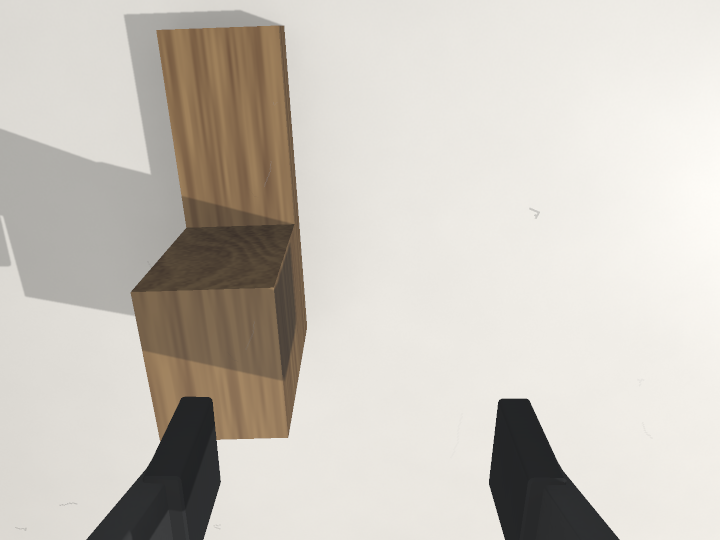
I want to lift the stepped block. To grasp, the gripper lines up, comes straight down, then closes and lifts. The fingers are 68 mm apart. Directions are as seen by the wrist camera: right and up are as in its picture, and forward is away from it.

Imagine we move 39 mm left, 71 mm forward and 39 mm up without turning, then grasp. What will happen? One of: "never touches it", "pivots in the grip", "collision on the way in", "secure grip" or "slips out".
secure grip
